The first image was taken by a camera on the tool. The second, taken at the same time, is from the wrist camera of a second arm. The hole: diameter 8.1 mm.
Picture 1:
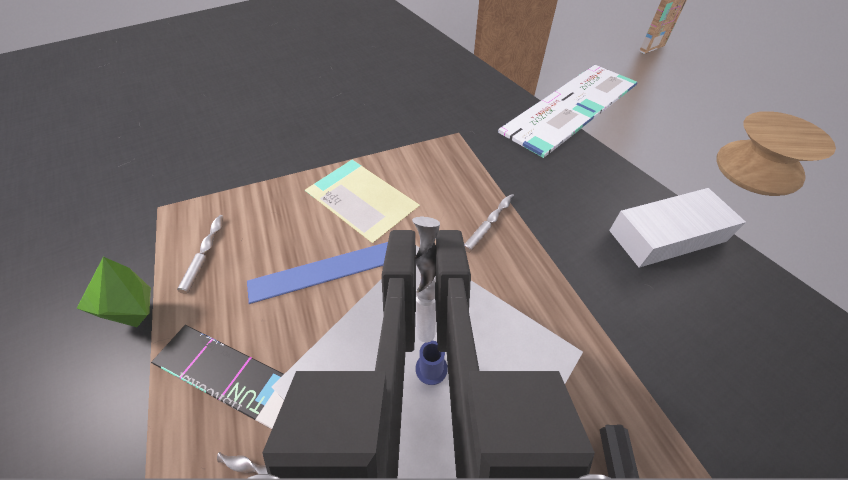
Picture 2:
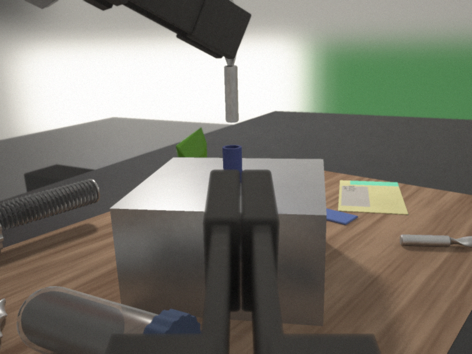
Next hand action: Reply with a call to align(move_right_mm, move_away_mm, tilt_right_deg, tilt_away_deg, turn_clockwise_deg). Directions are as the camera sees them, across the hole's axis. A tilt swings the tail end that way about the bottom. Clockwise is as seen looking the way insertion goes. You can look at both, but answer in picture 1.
align(2.7, -2.1, 0, 0, 0)
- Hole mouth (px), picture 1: [432, 352]
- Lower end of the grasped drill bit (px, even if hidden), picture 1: [425, 334]
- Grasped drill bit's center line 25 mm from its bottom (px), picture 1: [426, 303]
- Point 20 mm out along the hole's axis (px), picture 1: [432, 332]
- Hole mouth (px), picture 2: [232, 146]
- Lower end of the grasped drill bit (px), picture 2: [232, 122]
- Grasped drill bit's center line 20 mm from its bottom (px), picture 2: [231, 85]
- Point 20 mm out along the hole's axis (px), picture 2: [230, 111]
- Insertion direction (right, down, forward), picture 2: [0.03, 0.96, 0.29]
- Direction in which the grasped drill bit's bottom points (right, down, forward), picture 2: [0.03, 0.96, 0.28]
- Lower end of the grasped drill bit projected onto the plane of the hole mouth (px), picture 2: [233, 145]
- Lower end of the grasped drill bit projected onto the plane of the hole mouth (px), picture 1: [425, 347]
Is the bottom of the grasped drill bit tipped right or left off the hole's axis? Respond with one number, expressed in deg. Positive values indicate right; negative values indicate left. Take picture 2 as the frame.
-0.2
